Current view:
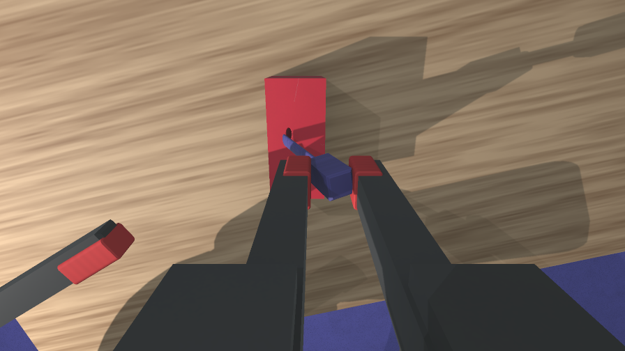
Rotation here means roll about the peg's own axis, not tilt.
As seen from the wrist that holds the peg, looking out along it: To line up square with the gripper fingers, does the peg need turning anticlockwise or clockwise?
Clockwise
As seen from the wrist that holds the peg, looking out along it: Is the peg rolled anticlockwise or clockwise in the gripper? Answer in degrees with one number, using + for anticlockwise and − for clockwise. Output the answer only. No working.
10.5
